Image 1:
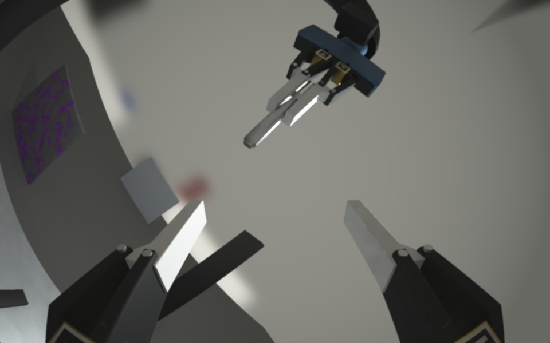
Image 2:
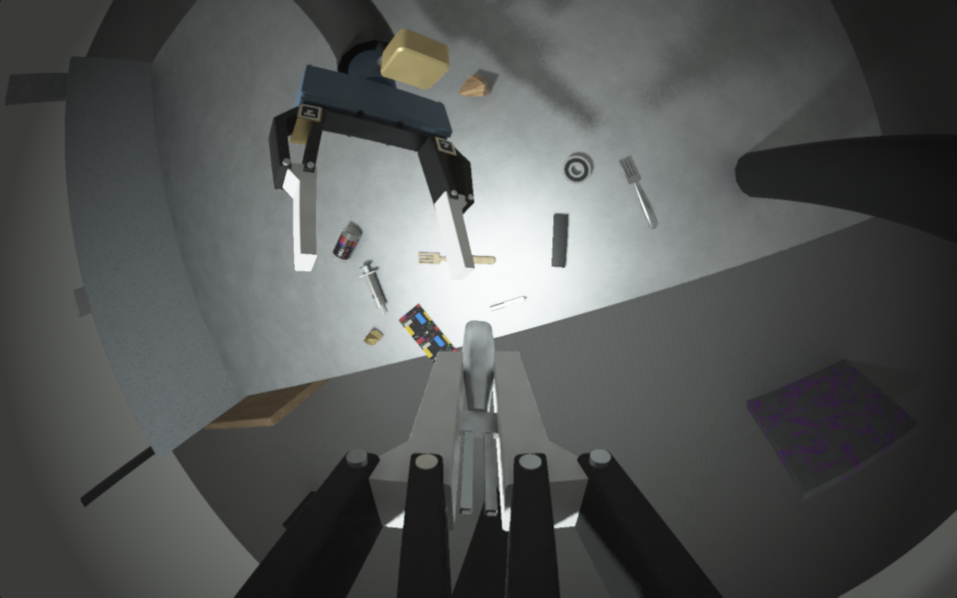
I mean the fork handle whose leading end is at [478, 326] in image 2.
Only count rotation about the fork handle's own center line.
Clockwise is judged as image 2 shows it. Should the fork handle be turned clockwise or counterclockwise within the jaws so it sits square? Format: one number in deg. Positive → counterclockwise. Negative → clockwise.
+6

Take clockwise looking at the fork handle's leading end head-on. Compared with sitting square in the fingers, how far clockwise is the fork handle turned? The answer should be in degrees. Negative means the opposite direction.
-6

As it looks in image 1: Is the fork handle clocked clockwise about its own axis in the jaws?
no
